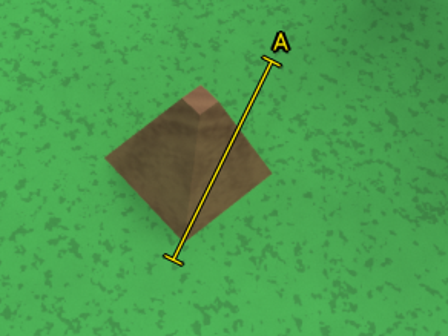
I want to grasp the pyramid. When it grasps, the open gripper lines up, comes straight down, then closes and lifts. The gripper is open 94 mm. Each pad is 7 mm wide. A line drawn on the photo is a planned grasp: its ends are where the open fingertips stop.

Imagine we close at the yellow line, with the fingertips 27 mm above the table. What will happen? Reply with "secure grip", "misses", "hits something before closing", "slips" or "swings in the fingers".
slips
